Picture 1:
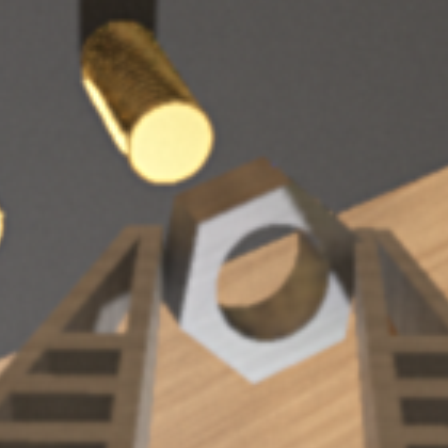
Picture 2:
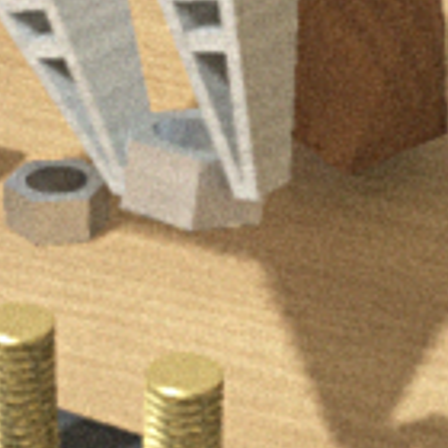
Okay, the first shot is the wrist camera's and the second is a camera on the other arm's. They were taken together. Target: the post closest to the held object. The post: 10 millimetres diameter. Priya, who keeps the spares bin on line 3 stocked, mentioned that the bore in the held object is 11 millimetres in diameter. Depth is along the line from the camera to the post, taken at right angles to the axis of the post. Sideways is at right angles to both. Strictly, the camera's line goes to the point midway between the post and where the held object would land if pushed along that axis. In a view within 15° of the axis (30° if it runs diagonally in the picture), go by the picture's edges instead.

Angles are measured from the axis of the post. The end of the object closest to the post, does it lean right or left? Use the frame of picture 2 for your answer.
It leans left.
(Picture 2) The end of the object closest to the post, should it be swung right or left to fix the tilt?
It should be swung right.
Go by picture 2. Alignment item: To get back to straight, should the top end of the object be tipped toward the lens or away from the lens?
The top end should be tipped 6.2° toward the lens.
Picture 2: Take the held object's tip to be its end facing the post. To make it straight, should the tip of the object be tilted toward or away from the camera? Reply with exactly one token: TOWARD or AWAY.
AWAY
